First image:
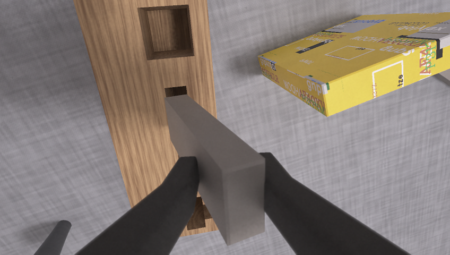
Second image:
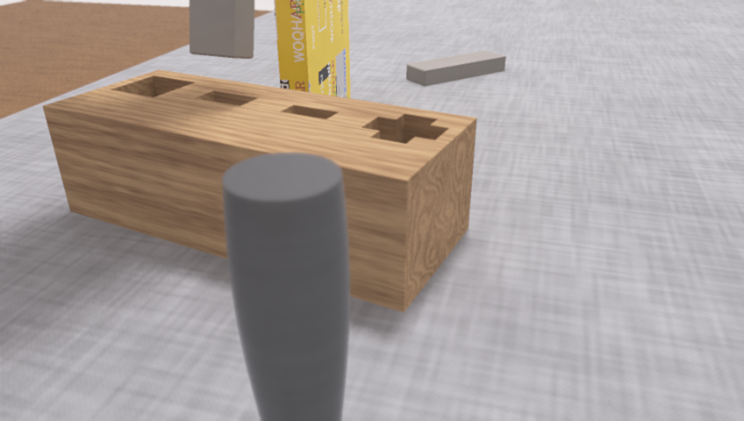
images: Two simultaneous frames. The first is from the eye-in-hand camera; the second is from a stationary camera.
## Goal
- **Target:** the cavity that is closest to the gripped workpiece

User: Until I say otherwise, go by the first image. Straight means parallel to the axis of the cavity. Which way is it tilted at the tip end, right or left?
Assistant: left
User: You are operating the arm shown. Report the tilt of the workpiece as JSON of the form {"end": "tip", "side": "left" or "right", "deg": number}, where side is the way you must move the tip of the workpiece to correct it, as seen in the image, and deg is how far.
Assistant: {"end": "tip", "side": "right", "deg": 13}
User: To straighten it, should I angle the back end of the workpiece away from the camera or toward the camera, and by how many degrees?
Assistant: Away from the camera, 4 degrees
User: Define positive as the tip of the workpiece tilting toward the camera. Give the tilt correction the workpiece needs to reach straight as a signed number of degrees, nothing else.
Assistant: 4
